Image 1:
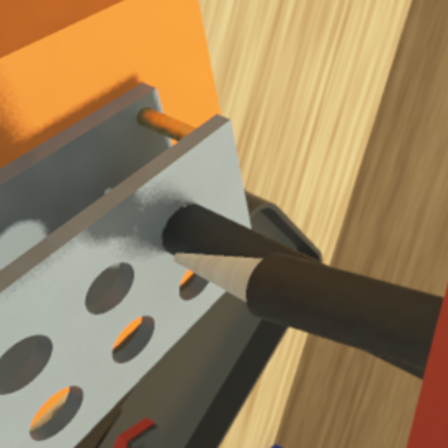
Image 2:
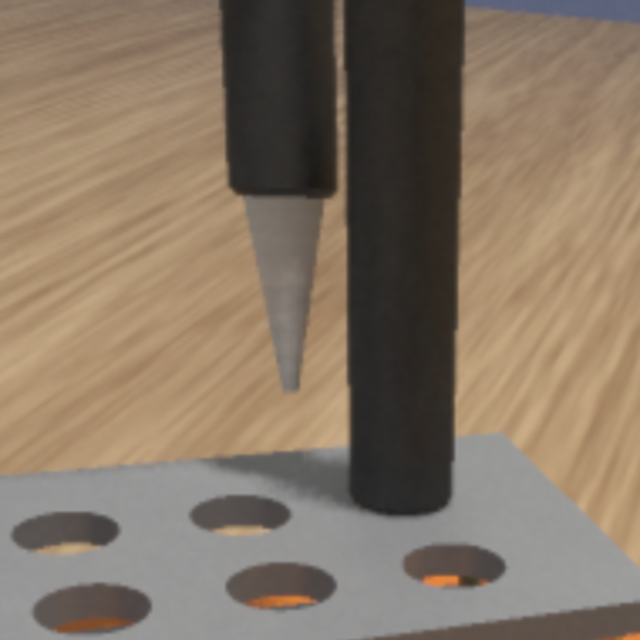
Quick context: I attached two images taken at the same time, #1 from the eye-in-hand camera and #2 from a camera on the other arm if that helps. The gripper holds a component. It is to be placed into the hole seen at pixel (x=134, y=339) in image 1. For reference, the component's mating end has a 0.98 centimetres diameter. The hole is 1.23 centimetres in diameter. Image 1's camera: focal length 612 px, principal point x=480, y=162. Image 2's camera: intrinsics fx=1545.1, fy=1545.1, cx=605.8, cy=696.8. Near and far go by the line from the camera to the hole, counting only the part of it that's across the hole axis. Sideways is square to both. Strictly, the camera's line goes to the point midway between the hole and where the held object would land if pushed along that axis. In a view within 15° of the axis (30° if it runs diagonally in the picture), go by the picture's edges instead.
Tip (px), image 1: x=177, y=257
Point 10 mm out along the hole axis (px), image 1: x=166, y=357
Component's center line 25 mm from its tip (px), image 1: x=272, y=285
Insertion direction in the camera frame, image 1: [-0.90, -0.36, 0.23]
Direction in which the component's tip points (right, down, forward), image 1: [-0.93, -0.17, 0.33]
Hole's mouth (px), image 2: x=281, y=585
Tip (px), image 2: x=290, y=391
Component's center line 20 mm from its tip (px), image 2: x=285, y=225
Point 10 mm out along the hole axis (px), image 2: x=278, y=503
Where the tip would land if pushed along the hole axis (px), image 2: x=293, y=481
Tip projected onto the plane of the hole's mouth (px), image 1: x=133, y=235

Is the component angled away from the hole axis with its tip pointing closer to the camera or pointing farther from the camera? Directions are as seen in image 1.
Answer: Farther

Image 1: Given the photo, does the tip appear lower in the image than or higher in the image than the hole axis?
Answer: Higher

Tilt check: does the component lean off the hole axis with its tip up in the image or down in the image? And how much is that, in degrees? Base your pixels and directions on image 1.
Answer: 7° down

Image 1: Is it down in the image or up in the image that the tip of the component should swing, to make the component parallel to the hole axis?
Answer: Up

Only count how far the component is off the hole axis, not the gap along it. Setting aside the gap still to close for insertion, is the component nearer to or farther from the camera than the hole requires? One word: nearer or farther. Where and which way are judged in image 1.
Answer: nearer

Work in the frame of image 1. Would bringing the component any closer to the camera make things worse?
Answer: Yes

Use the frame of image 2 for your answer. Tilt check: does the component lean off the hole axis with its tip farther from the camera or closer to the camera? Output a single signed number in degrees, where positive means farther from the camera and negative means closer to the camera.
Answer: -12

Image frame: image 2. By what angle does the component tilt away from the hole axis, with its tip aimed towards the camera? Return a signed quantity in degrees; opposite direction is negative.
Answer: 12

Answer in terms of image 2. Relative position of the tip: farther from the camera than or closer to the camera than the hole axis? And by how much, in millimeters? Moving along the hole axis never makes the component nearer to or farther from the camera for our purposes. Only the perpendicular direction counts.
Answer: 30.6 mm farther
